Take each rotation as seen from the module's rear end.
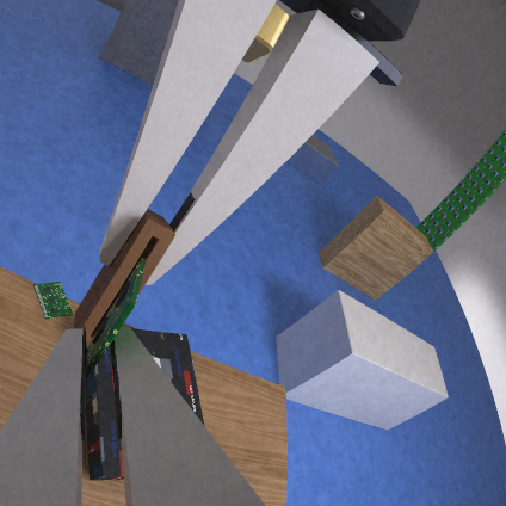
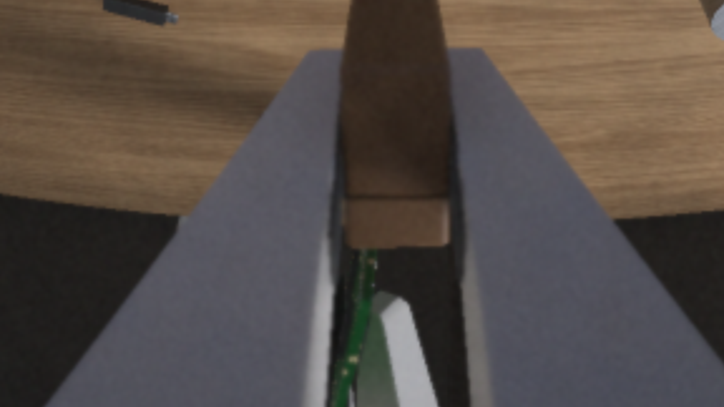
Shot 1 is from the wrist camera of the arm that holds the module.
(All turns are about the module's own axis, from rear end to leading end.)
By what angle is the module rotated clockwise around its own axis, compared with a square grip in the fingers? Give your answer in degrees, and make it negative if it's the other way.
30
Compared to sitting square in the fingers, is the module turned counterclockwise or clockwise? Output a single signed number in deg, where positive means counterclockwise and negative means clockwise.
-30
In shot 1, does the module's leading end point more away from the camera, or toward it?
Away
